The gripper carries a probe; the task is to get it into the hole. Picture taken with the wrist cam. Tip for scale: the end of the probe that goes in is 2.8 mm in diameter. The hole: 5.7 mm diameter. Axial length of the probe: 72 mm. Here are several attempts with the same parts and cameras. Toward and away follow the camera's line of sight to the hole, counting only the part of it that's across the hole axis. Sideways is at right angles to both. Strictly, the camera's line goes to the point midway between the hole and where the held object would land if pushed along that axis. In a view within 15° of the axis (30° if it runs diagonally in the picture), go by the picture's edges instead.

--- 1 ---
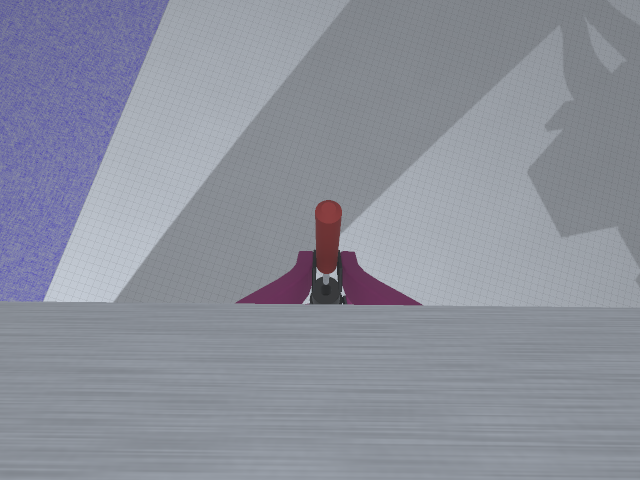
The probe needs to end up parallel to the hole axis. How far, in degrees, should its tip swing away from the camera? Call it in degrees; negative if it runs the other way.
2
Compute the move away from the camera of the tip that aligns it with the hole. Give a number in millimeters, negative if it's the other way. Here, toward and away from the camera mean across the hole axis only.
-0.7
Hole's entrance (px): (325, 289)
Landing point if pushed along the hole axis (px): (325, 288)
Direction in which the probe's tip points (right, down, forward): [0.00, 0.43, 0.90]

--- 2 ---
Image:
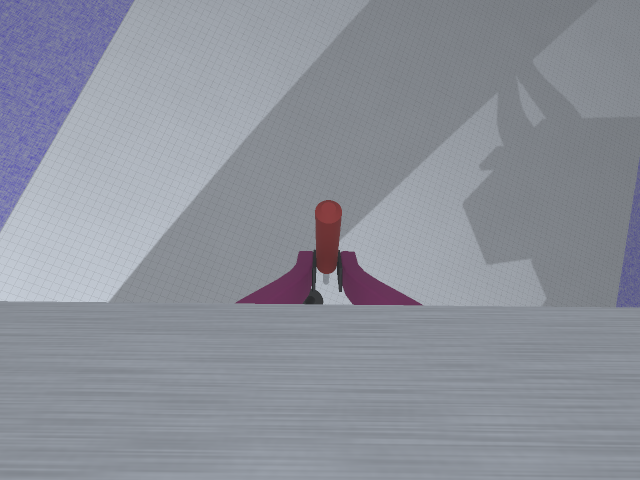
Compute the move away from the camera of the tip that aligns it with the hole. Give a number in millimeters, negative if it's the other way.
-1.6
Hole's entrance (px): (310, 300)
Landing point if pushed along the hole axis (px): (316, 301)
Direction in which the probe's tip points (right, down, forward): [0.00, 0.43, 0.90]

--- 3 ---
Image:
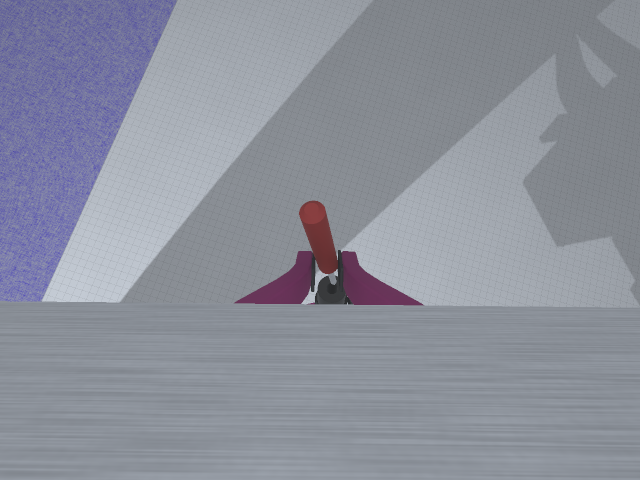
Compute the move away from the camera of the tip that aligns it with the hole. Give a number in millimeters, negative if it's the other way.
0.5
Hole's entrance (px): (332, 288)
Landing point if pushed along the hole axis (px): (333, 289)
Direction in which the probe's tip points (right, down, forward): [0.13, 0.43, 0.89]
